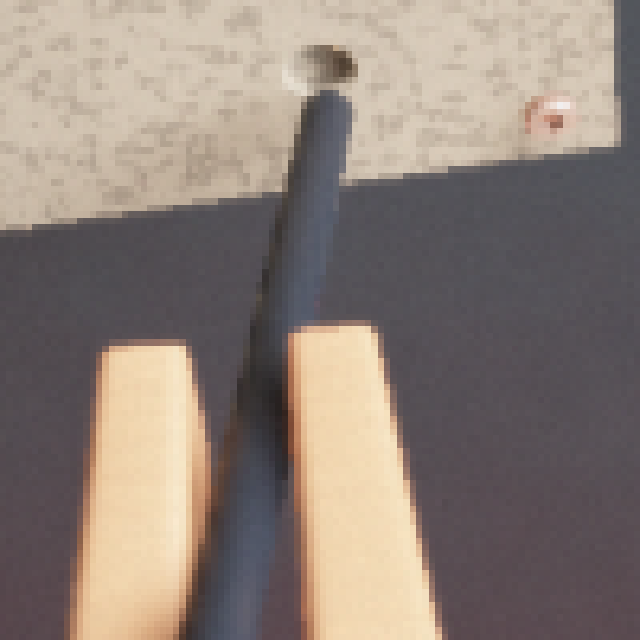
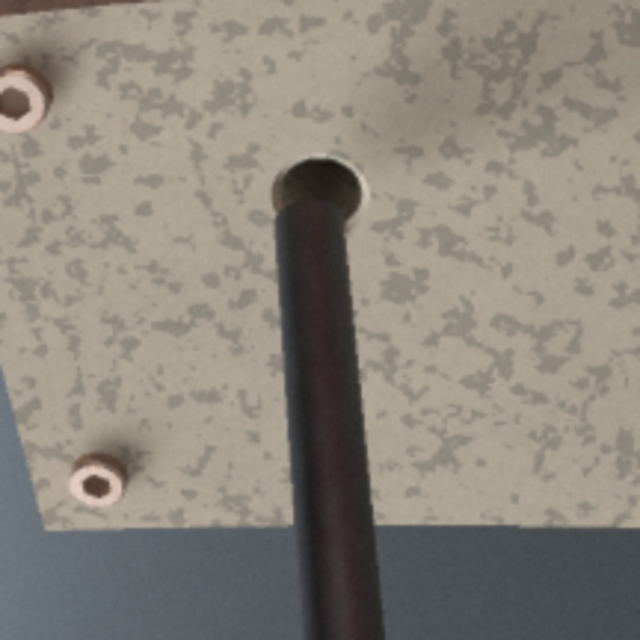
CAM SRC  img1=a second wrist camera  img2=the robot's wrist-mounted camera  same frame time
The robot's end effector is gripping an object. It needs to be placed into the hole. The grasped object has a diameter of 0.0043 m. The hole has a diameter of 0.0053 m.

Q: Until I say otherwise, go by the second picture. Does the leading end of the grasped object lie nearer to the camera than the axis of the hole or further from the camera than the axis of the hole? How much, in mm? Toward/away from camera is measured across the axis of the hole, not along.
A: 0 mm
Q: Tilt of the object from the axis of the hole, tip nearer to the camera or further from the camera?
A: nearer
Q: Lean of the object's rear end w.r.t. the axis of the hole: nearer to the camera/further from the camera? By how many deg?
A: further, 19.4°
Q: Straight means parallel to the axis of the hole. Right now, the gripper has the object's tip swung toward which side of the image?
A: Left
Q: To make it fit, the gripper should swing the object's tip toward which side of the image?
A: Right
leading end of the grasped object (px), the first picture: (328, 112)
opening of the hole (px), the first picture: (319, 71)
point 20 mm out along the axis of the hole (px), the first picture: (334, 261)
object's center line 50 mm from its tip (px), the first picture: (247, 495)
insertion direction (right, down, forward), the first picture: [0.00, -0.80, 0.60]
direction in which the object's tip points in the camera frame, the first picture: [0.18, -0.55, 0.82]
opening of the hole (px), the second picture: (320, 196)
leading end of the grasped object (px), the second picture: (308, 222)
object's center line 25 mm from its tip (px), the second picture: (338, 582)
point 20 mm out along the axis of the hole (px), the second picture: (293, 369)
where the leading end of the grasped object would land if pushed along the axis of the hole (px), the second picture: (314, 191)
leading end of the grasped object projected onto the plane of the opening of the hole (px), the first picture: (324, 74)
